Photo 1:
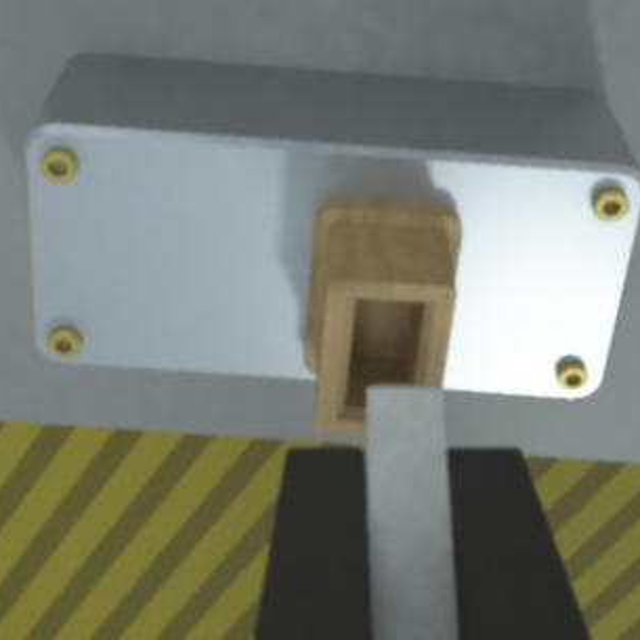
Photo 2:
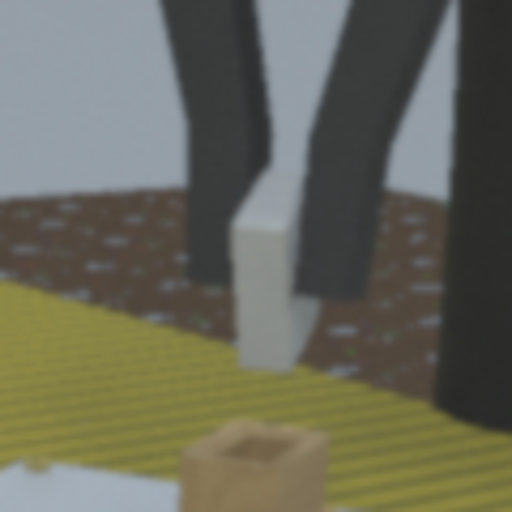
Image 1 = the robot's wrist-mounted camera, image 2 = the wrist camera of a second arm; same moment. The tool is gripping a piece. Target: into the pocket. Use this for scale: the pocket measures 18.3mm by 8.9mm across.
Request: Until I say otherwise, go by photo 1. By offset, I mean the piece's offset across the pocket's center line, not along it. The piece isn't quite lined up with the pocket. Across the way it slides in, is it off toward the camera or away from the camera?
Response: toward
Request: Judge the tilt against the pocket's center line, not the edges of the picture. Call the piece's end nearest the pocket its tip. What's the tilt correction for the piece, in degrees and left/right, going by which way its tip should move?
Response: 2° left
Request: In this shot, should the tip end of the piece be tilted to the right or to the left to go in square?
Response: It should be tilted to the left.
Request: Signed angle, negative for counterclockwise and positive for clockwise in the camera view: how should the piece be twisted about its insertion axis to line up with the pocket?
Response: 4°
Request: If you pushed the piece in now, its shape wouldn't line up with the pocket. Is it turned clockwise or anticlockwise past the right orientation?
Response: It's turned anticlockwise past it.
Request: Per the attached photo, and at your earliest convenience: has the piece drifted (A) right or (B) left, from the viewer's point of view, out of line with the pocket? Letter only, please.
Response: A
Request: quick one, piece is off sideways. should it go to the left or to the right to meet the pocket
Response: to the left
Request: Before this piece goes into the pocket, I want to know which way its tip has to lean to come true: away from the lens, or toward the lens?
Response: Away from the lens
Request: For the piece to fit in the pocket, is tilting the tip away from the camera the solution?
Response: Yes
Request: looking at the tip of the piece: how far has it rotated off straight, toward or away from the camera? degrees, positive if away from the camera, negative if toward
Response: -20°
